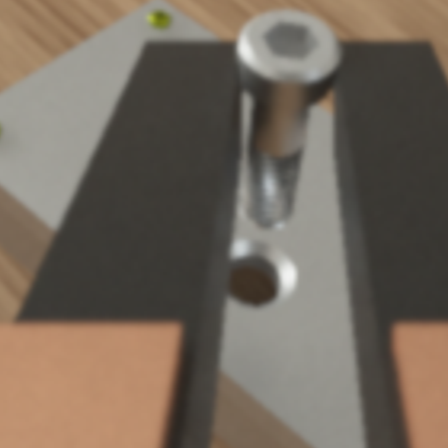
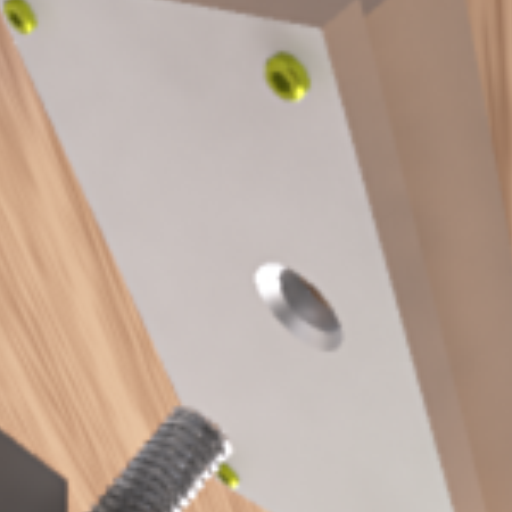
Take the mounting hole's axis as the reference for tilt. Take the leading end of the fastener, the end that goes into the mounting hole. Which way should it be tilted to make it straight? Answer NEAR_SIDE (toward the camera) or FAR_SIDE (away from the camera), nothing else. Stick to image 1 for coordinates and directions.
NEAR_SIDE

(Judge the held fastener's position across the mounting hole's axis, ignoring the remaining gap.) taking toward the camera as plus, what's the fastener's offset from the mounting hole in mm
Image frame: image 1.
+3.1 mm

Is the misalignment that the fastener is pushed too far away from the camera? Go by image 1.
No

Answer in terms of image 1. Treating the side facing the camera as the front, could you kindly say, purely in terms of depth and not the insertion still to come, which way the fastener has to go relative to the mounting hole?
Toward the back

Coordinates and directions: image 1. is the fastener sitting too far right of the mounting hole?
no

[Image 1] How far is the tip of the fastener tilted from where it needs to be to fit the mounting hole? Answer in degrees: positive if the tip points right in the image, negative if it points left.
+5°

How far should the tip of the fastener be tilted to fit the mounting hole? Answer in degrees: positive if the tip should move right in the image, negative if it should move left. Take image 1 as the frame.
-5°

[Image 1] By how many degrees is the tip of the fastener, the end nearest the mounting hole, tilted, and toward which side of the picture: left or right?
5° to the right
